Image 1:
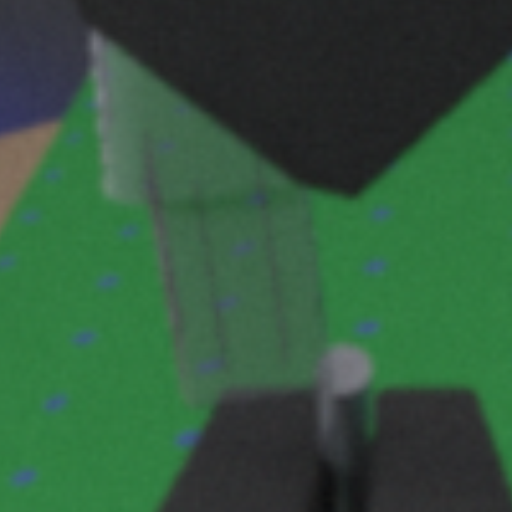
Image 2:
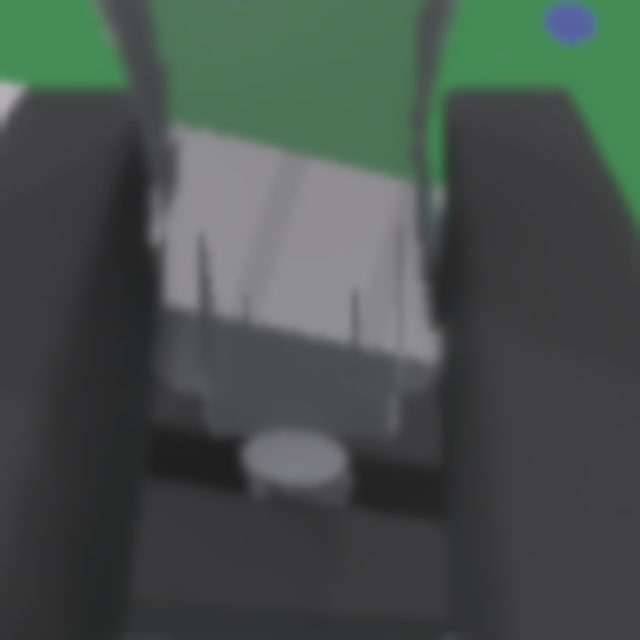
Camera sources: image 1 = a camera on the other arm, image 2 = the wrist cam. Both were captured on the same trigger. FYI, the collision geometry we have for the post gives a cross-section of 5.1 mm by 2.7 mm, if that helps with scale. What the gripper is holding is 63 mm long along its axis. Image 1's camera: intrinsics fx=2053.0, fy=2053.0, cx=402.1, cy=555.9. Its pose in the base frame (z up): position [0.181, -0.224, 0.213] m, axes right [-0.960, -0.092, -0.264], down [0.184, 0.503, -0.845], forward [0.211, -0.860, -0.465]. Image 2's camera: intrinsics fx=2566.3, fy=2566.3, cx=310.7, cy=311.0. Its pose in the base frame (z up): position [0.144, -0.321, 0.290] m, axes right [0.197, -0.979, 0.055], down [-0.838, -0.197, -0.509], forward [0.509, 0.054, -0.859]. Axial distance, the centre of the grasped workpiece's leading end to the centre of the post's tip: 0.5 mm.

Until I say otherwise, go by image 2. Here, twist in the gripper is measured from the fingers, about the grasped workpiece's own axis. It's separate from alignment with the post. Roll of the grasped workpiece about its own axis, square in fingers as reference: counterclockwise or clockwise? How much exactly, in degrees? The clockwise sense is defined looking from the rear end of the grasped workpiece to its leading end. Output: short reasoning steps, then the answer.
Across its leading end, its midline runs from x=211, y=373 to x=397, y=373
Square in the fingers, that would run from x=211, y=373 to x=397, y=373
So it's rolled about 0°
Answer: 0 degrees
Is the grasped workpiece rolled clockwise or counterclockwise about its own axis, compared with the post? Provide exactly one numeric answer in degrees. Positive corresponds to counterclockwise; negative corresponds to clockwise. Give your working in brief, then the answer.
Across its leading end, its midline runs from x=211, y=373 to x=397, y=373
Matched to the post, that would run from x=212, y=363 to x=397, y=382
So it's rolled about 6° counterclockwise
Answer: 6
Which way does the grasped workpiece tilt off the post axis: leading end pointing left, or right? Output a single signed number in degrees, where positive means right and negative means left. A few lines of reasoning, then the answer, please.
Leading end at x=304, y=373
30 mm back along its center line: x=289, y=113
If it were straight, that would be at x=278, y=183
The difference has a component of 10.1 px right
At about 25.29 px/mm, that's 10.1 / 25.29 = 0.4 mm
Its rear end leans asin(0.4 / 30) = 1° that way, so its leading end points left
Answer: -1
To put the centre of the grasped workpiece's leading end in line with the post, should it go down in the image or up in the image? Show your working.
Leading end at x=304, y=373, post at x=295, y=456
Gap along the axis ≈ 0.5 mm
Pushed straight on, it lands at x=304, y=375
Its miss has a component of 80.9 px up in the image
Scale that way ≈ 19.26 px/mm
Offset = 80.9 / 19.26 = 4.2 mm
Answer: Down
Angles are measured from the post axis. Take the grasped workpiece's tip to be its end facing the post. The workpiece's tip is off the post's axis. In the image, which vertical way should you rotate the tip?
Up
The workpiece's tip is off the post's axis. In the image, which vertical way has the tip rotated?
Down
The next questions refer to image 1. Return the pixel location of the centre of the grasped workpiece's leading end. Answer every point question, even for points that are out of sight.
x=255, y=359
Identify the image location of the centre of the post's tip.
x=343, y=369
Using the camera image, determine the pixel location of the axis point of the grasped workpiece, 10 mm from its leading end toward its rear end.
x=225, y=164
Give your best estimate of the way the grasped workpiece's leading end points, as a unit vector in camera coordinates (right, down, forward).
[0.10, 0.84, 0.53]
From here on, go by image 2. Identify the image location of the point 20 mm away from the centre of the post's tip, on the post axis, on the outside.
x=277, y=355
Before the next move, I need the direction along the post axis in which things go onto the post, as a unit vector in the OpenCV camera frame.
[0.03, 0.27, 0.96]
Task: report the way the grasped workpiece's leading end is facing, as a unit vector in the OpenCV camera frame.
[0.02, 0.37, 0.93]
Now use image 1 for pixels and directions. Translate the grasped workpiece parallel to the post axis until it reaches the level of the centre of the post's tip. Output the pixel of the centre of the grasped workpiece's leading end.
x=256, y=369
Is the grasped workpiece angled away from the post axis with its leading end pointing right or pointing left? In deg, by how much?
Right, 6 degrees
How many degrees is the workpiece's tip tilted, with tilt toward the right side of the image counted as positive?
6°
